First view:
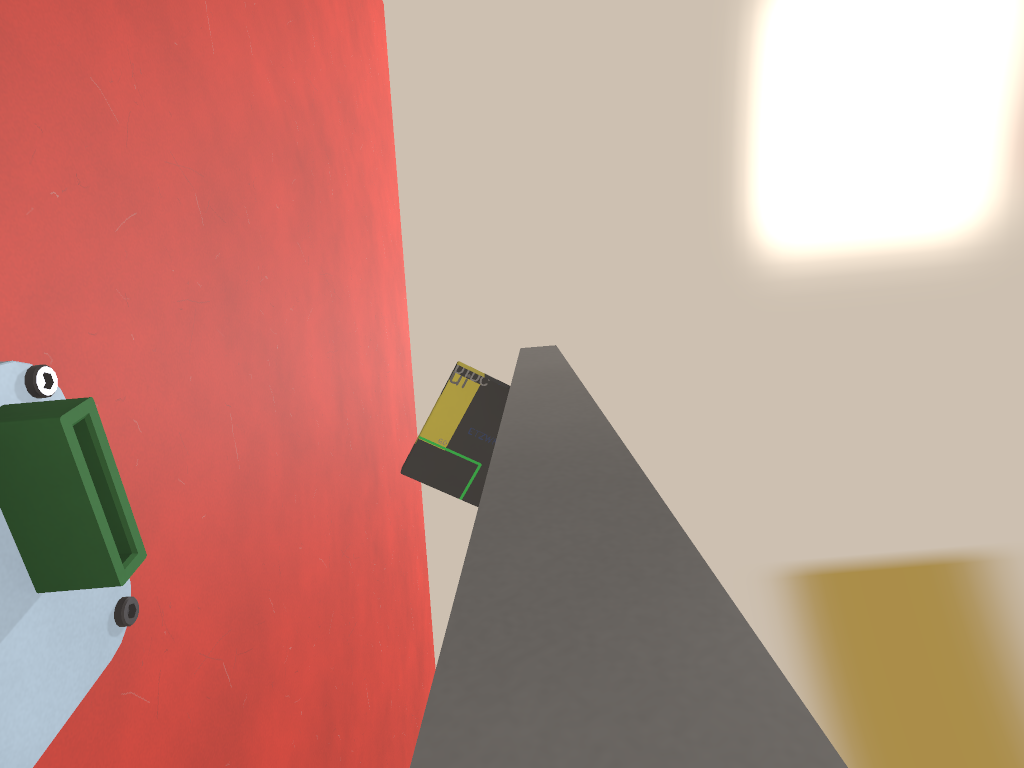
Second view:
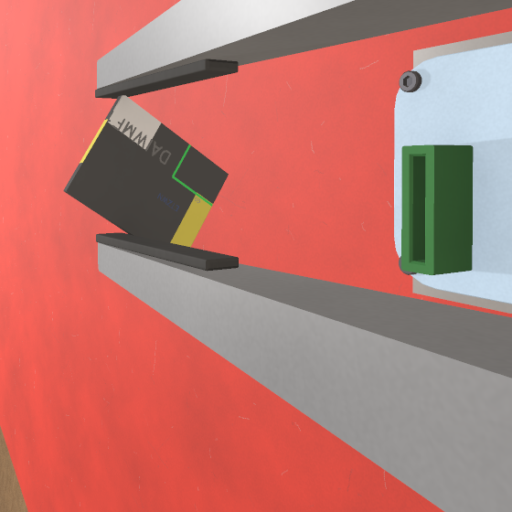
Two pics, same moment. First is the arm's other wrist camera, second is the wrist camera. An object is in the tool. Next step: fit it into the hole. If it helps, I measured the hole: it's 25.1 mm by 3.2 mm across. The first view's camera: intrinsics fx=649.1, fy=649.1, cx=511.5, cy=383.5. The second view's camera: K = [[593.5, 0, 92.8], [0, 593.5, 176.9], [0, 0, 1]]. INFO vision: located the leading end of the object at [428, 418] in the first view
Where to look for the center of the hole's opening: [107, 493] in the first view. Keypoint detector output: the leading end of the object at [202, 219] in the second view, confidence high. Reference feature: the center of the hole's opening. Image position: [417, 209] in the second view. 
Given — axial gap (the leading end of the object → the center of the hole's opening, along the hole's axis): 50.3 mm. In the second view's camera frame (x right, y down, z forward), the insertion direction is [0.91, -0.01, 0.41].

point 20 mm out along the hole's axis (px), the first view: [231, 482]
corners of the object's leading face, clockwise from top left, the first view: [457, 360], [457, 364], [399, 473], [401, 467]
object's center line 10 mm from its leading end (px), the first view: [477, 440]
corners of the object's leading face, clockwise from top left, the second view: [223, 174], [229, 174], [181, 266], [176, 265]
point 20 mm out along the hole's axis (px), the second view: [356, 212]
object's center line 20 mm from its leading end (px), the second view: [136, 172]
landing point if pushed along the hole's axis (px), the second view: [363, 211]
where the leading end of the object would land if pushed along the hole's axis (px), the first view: [152, 442]

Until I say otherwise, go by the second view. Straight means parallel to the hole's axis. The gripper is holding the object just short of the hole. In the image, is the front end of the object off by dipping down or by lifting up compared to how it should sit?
down

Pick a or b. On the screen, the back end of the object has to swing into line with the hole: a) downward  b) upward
a

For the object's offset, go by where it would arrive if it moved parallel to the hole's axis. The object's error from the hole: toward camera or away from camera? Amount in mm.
Away from camera, 16 mm.

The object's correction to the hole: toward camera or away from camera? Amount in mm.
Toward camera, 16 mm.

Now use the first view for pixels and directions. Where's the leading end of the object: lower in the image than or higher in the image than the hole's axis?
higher

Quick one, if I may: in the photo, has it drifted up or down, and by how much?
Up, 8 mm
